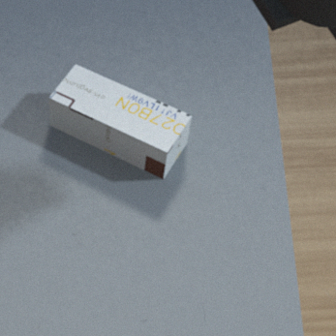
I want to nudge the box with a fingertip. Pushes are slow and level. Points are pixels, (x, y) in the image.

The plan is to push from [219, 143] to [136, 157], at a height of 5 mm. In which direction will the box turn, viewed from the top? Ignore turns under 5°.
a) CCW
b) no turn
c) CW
c
